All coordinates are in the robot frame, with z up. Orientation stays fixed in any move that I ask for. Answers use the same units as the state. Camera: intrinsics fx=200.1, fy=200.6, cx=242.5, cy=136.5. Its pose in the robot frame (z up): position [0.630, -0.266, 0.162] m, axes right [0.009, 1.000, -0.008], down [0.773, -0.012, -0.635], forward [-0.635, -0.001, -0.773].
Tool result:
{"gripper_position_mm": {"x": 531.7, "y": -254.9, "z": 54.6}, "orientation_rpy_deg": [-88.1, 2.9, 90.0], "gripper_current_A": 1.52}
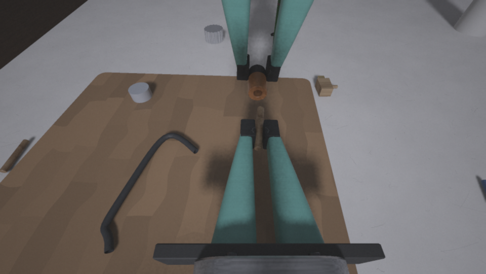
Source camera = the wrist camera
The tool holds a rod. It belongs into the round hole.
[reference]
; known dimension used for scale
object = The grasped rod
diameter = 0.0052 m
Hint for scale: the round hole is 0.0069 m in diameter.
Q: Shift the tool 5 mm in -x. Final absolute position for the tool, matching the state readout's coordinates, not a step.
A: {"x": 526.7, "y": -254.9, "z": 54.6}
